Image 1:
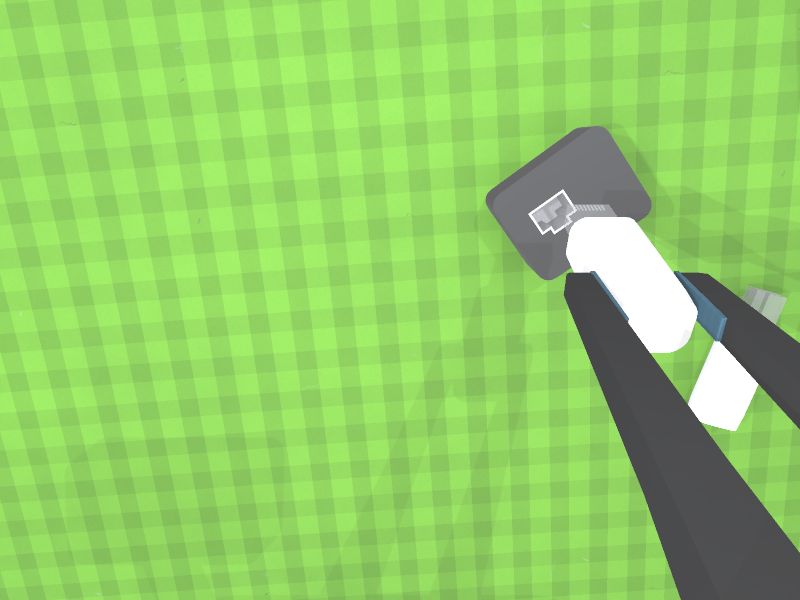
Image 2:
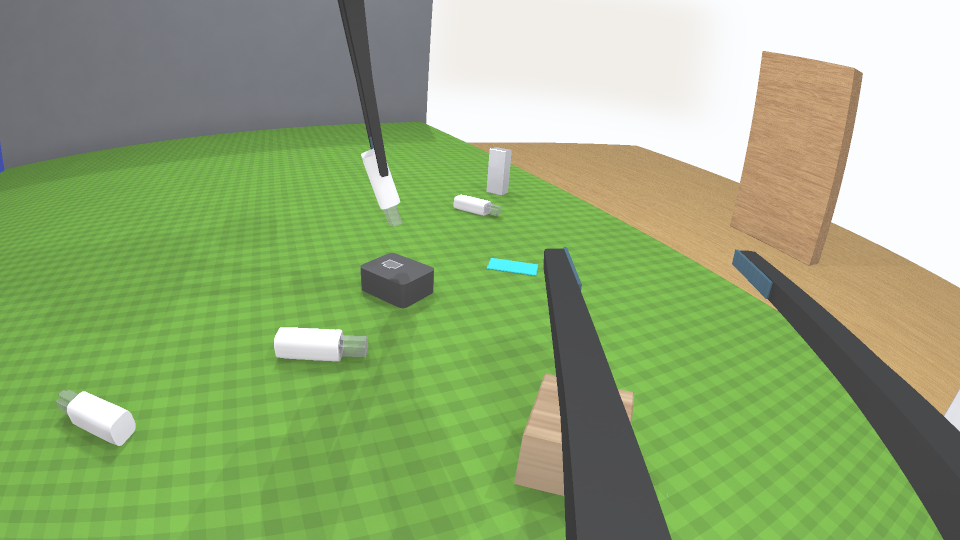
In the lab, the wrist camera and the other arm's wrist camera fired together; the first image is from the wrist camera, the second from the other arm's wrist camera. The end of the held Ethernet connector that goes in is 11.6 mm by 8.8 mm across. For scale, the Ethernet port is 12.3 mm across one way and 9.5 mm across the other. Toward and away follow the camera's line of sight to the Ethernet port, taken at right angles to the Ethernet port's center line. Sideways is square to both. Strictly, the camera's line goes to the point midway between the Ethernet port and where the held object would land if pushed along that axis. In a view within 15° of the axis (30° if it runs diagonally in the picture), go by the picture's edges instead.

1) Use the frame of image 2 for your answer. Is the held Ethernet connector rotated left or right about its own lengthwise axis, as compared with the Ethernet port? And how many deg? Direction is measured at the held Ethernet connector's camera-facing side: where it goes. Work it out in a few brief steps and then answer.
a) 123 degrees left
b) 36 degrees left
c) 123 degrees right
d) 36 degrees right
Across its leading end, its midline runs from (390, 224) to (402, 220)
Matched to the Ethernet port, that would run from (392, 225) to (400, 219)
So it's rolled about 36° left
Answer: b

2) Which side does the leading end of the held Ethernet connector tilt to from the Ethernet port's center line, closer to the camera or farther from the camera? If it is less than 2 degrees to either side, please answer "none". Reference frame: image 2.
Farther

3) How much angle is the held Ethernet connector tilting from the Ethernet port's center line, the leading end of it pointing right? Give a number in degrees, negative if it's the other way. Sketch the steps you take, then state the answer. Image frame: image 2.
Leading end at (396, 222)
50 mm back along its center line: (372, 156)
If it were straight, that would be at (397, 151)
The difference has a component of 24.5 px left
At about 1.52 px/mm, that's 24.5 / 1.52 = 16.1 mm
Its tail end leans asin(16.1 / 50) = 19° that way, so its leading end points right
Answer: 19

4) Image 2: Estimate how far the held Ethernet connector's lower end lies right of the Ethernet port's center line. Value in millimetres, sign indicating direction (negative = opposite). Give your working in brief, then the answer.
Leading end at (396, 222), Ethernet port at (392, 264)
Gap along the axis ≈ 32.0 mm
Pushed straight in, it lands at (396, 264)
Its miss has a component of 4.3 px right
Scale that way ≈ 1.38 px/mm
Offset = 4.3 / 1.38 = 3.1 mm
Answer: 3.1

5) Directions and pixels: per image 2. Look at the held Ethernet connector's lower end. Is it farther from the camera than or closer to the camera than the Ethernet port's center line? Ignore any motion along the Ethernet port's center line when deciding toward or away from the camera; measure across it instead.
Closer

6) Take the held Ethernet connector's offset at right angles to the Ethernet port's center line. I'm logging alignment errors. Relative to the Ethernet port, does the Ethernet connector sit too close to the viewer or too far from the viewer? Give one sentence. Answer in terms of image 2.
It sits too close to the viewer.
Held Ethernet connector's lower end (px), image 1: (585, 214)
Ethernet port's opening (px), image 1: (552, 212)
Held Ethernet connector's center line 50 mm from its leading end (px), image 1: (647, 319)
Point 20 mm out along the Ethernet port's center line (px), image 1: (569, 219)
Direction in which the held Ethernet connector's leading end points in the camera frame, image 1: [-0.01, -0.56, 0.83]
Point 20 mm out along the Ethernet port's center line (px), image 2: (392, 238)
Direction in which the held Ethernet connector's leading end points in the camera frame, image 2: [0.24, 0.82, 0.51]
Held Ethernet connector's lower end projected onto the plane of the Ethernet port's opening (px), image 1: (556, 203)
